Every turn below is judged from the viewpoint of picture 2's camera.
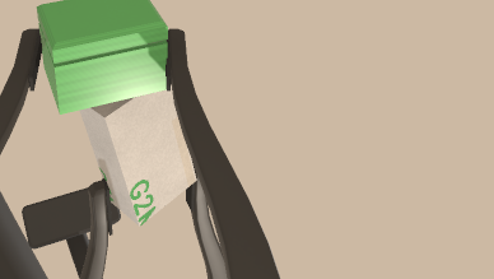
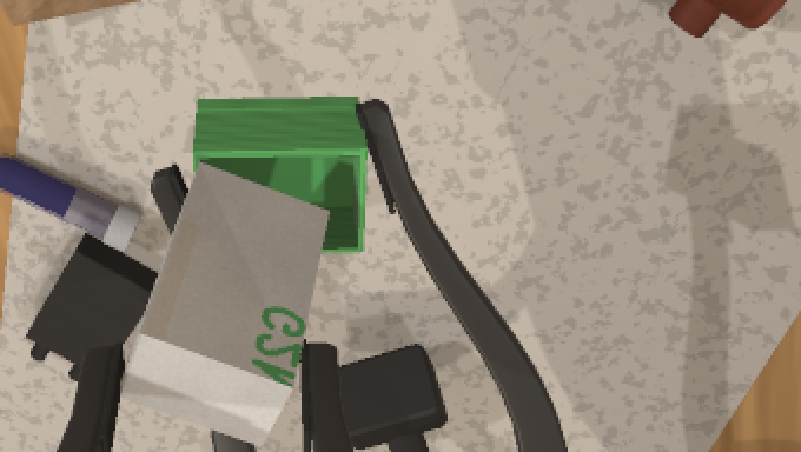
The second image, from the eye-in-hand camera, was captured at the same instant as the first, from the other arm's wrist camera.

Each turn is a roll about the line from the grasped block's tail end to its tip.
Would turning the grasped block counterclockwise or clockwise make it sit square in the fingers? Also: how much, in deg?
Counterclockwise, 20 degrees
